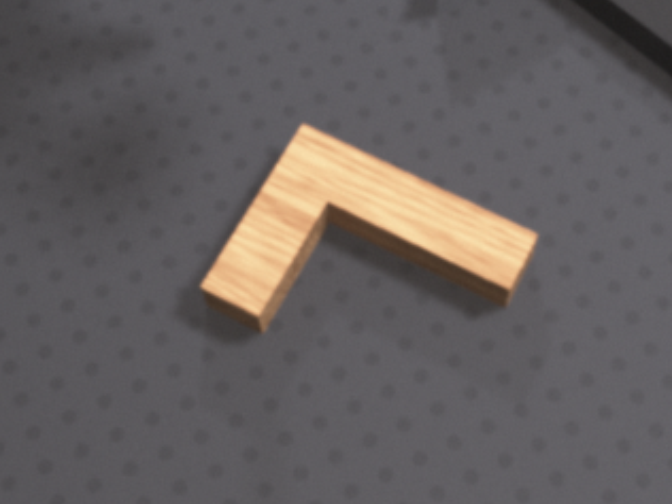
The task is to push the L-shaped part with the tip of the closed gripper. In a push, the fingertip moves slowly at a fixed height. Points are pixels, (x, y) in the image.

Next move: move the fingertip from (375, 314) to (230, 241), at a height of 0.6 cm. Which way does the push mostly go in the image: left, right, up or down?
left

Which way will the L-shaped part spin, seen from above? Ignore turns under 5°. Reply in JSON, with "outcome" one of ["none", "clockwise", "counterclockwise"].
{"outcome": "clockwise"}
